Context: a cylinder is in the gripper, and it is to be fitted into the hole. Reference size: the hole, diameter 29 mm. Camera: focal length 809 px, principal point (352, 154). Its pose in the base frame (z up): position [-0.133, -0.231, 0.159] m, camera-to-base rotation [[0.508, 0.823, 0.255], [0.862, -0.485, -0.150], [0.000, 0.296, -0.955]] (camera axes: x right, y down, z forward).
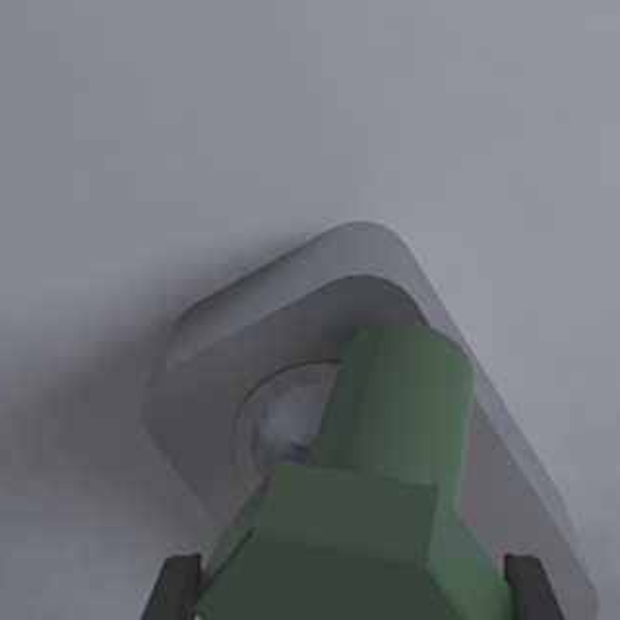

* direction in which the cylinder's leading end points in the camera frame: [0.23, -0.46, 0.86]
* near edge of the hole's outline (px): (323, 382)
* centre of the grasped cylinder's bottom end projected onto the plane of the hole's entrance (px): (406, 359)

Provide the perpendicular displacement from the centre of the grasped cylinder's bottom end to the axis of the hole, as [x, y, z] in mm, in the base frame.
[9.1, -22.8, 0.0]

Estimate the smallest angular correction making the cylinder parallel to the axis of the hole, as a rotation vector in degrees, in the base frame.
[-17, -2, 0]

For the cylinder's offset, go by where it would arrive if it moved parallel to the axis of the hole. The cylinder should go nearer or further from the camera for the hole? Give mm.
Further, 19.0 mm.

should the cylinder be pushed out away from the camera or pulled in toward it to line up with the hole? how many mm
pushed out away from the camera, 19.0 mm

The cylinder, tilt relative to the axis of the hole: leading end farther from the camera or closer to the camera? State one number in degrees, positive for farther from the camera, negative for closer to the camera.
-10

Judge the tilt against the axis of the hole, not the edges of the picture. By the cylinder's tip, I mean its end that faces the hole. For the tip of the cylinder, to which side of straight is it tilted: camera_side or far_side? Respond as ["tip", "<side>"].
["tip", "camera_side"]

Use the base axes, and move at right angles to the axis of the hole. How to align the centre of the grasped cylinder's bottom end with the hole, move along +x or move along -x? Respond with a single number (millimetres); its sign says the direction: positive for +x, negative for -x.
9.1
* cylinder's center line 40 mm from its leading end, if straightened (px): (428, 541)
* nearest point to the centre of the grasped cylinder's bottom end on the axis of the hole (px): (325, 464)

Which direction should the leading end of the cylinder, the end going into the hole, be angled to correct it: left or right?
left

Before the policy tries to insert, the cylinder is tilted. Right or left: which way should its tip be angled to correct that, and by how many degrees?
Left, 13 degrees
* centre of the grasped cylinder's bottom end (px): (408, 373)
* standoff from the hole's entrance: 4.8 mm
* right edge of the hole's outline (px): (401, 446)
